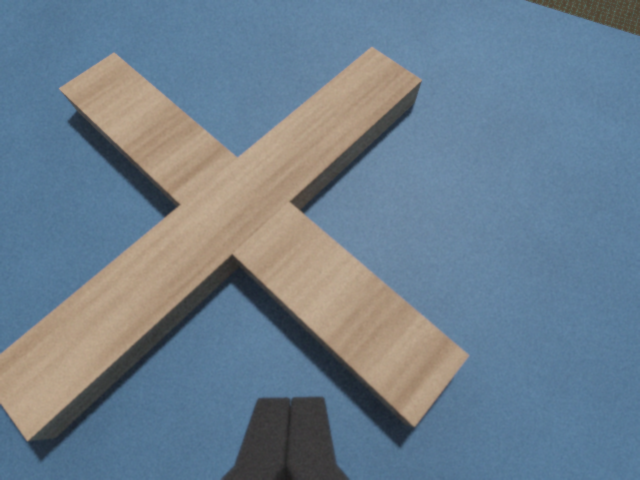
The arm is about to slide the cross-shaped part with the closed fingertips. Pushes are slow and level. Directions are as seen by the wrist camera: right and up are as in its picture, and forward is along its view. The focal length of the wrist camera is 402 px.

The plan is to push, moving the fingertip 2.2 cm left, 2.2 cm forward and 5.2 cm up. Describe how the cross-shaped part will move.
It slides along with almost no turn.
